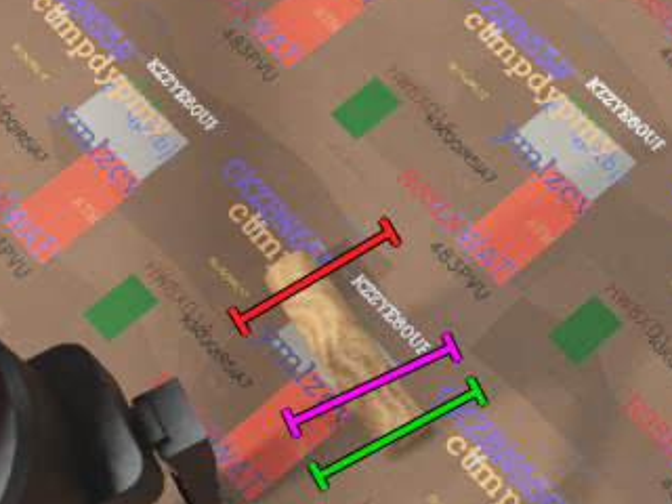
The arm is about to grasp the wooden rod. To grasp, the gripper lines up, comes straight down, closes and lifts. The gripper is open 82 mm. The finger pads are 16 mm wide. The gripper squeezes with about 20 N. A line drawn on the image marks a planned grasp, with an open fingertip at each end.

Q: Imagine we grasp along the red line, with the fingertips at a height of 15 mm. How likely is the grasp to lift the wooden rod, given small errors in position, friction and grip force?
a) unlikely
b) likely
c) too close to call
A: b
